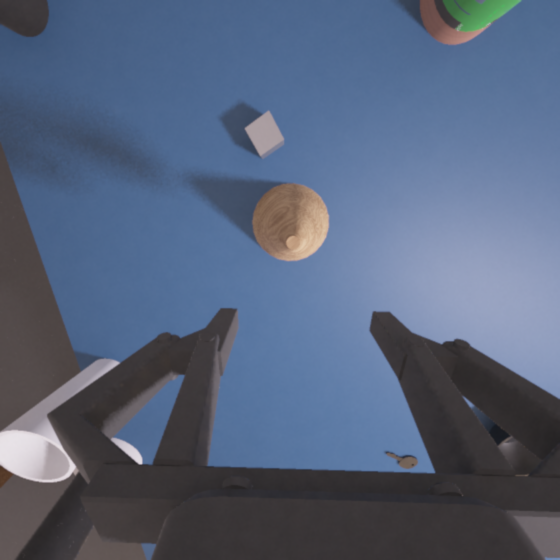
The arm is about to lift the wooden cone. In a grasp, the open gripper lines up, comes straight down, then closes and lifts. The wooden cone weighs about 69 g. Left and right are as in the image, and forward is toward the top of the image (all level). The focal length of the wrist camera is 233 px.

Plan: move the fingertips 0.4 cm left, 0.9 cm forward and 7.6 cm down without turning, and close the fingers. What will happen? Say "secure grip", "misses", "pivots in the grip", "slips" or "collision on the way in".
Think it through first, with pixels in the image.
Open fingertips: (250, 255) and (332, 256)
Their height above the table: 5.2 cm
Way in: clear.
The fingers overlap it by 1.1 cm from their tips.
They meet a corner or a slope.
That's too steep for friction to hold.
Answer: slips

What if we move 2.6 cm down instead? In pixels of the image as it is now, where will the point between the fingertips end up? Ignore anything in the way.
(300, 295)

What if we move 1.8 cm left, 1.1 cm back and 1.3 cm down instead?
(268, 324)

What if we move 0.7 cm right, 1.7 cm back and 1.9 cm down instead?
(312, 329)

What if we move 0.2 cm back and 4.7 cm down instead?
(298, 284)
